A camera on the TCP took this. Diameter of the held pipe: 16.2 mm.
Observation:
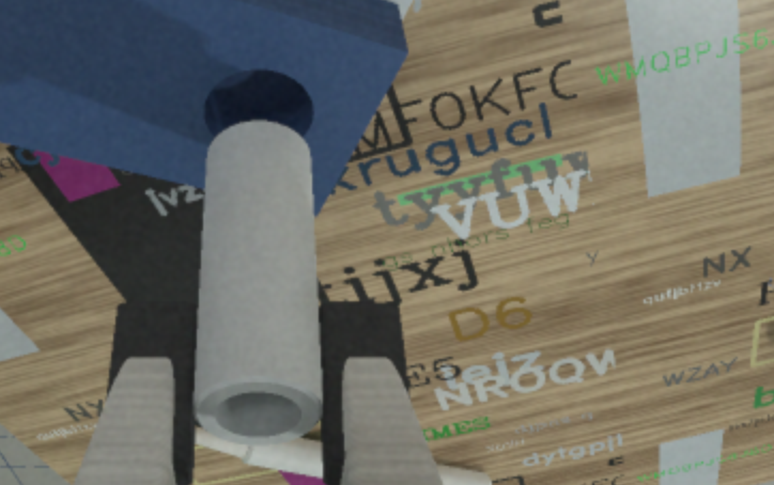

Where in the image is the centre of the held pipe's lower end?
(258, 160)
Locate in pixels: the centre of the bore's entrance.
(258, 113)
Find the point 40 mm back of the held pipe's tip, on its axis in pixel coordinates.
(258, 374)
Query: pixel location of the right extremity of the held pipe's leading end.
(310, 160)
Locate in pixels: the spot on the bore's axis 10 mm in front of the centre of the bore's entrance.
(258, 154)
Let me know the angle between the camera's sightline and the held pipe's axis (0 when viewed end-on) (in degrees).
43°
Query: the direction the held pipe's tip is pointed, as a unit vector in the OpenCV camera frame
[0.00, -0.80, 0.59]
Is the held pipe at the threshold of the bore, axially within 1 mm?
no
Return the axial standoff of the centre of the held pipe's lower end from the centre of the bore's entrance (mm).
8.4 mm
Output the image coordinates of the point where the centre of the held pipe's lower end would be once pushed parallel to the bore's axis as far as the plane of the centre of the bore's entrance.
(258, 125)
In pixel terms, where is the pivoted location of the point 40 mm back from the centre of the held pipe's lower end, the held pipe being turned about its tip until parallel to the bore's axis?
(258, 371)
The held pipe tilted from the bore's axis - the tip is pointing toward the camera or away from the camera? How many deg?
toward, 1°
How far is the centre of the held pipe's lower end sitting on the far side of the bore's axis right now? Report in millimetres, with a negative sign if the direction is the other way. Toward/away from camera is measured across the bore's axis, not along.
+2.6
